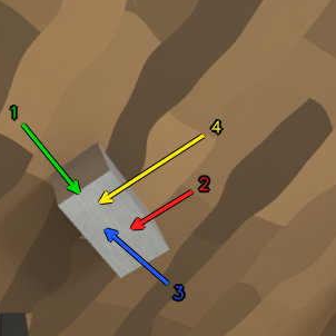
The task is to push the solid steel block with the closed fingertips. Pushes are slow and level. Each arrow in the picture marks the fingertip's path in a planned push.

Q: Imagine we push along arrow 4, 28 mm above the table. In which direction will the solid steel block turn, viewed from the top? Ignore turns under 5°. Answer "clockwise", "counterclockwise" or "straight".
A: counterclockwise
